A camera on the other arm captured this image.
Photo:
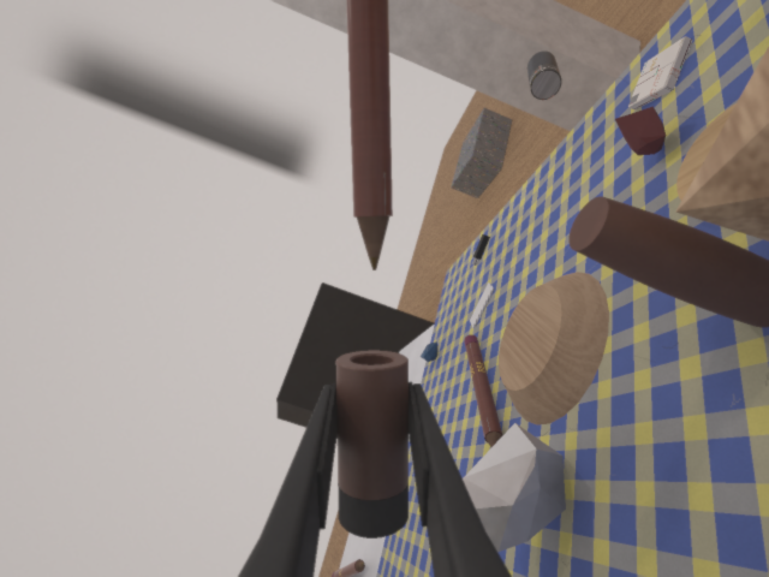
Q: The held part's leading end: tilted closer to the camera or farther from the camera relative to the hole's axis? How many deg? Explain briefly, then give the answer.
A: Leading end at [374, 270]
50 mm back along its center line: [369, 84]
If it were straight, that would be at [373, 88]
The difference has a component of 3.5 px closer to the camera
At about 1.46 px/mm, that's 3.5 / 1.46 = 2.4 mm
Its tail end leans asin(2.4 / 50) = 3° that way, so its leading end points farther from the camera
Answer: Farther, 3 degrees
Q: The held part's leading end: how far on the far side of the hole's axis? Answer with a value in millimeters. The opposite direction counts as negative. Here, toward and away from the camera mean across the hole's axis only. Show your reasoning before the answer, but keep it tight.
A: Leading end at [374, 270], hole at [372, 358]
Gap along the axis ≈ 27.0 mm
Pushed straight in, it lands at [375, 362]
Its miss has a component of 4.0 px closer to the camera
Scale that way ≈ 0.89 px/mm
Offset = 4.0 / 0.89 = 4.5 mm
Answer: -4.5
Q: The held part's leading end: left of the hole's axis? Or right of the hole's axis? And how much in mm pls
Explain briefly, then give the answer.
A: Leading end at [374, 270], hole at [372, 358]
Gap along the axis ≈ 27.0 mm
Pushed straight in, it lands at [375, 362]
Its miss has a component of 2.5 px right
Scale that way ≈ 3.37 px/mm
Offset = 2.5 / 3.37 = 0.7 mm
Answer: Right, 0.7 mm
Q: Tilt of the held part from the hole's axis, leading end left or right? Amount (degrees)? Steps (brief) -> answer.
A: Leading end at [374, 270]
50 mm back along its center line: [369, 84]
If it were straight, that would be at [373, 88]
The difference has a component of 3.6 px left
At about 3.68 px/mm, that's 3.6 / 3.68 = 1.0 mm
Its tail end leans asin(1.0 / 50) = 1° that way, so its leading end points right
Answer: Right, 1 degree
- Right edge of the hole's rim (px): [393, 358]
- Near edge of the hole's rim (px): [372, 364]
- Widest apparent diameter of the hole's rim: 42 px
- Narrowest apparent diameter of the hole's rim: 11 px
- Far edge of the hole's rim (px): [372, 353]
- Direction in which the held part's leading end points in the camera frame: [0.02, 0.99, 0.14]
